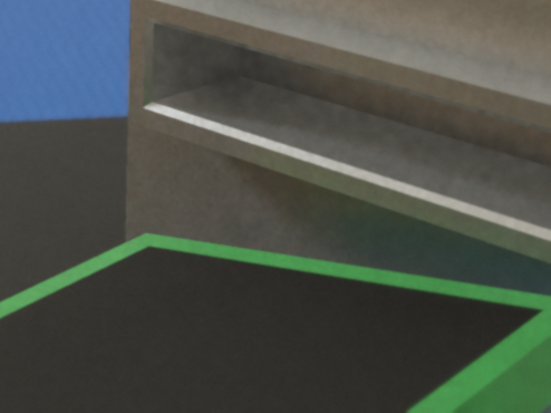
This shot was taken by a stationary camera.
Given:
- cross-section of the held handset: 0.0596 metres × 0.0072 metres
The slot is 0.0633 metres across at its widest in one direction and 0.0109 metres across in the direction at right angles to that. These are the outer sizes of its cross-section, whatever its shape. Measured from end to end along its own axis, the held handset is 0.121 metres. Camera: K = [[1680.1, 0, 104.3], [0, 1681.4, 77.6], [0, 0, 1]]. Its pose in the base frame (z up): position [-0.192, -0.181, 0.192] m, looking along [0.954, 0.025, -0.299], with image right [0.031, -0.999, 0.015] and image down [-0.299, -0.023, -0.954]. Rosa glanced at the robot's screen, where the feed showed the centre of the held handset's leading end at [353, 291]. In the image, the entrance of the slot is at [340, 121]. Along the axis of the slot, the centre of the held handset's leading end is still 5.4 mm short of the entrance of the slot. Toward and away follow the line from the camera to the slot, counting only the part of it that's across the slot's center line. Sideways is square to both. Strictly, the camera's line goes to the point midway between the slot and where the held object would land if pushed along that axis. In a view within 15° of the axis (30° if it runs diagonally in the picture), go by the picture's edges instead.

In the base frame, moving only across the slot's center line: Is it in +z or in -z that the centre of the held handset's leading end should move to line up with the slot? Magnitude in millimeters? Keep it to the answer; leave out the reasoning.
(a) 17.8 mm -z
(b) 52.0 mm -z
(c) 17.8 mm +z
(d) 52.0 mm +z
c
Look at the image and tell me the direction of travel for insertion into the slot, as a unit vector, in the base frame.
[0.72, -0.69, 0.00]
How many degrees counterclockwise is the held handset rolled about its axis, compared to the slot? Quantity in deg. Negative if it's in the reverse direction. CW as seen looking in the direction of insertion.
8
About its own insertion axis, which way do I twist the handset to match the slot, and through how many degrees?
Clockwise, through 8 degrees.
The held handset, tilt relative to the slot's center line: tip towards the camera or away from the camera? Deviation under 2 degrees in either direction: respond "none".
away
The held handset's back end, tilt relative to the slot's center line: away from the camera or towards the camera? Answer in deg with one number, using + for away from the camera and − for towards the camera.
-5
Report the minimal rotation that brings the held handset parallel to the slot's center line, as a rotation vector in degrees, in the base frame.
[0, 0, -6]
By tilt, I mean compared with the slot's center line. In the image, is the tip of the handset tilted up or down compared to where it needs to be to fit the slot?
up
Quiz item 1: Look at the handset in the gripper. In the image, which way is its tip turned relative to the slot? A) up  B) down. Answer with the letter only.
A
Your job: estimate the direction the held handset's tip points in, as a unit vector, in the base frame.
[0.79, -0.61, 0.00]
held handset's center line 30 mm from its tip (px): [203, 382]
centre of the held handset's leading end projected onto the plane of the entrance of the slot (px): [381, 278]
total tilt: 6 degrees
